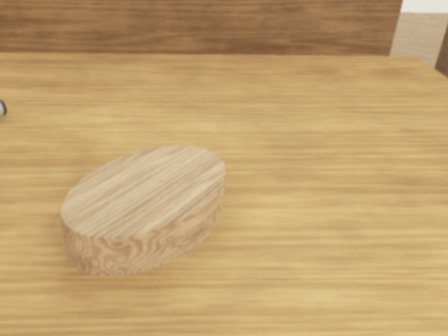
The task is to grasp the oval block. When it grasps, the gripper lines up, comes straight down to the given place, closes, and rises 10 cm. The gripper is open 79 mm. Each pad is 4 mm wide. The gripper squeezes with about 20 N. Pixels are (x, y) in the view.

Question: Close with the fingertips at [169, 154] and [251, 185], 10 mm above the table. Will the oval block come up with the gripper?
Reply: No.
